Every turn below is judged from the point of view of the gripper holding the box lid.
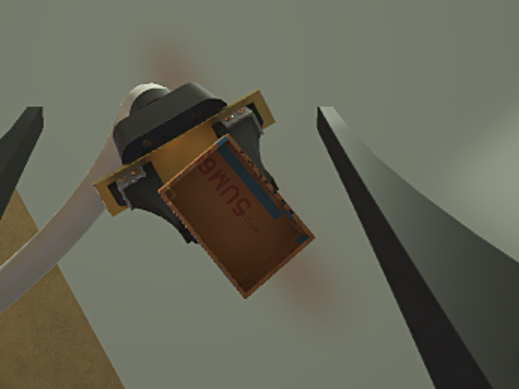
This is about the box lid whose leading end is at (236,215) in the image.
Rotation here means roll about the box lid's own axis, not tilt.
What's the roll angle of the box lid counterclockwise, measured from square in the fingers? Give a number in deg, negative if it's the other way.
-10
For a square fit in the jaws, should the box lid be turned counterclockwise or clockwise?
counterclockwise
